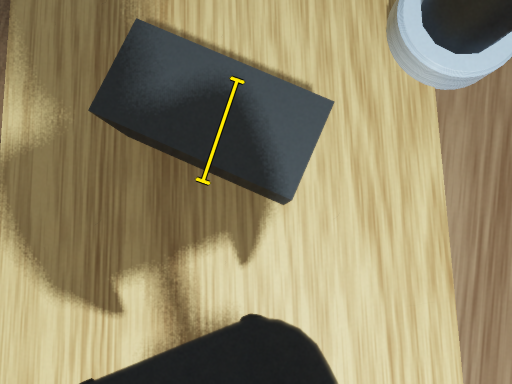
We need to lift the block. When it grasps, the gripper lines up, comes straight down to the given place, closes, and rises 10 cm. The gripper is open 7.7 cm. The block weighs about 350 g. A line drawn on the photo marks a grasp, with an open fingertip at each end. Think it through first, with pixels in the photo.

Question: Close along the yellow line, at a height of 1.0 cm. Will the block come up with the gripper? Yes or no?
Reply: Open fingertips: (202, 181) and (237, 80)
Way in: clear.
The fingers overlap it by 3.9 cm from their tips.
Width at the pads: 6.3 cm
Once gripped, the pads press on it about 5° from head-on.
Weight: about 350 g
Center of mass: (217, 121), 0.0 cm horizontally from the middle of where it's gripped
The pads can hold that.
Answer: Yes
